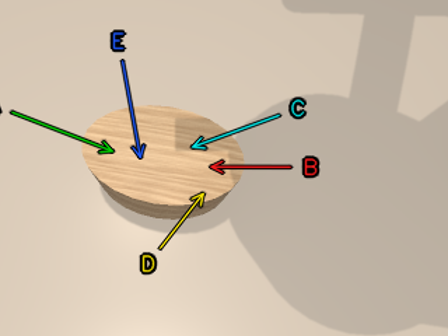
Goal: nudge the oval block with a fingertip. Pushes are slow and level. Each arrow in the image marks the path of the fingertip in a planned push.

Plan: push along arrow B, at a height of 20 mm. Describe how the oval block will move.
It slides along with almost no turn.
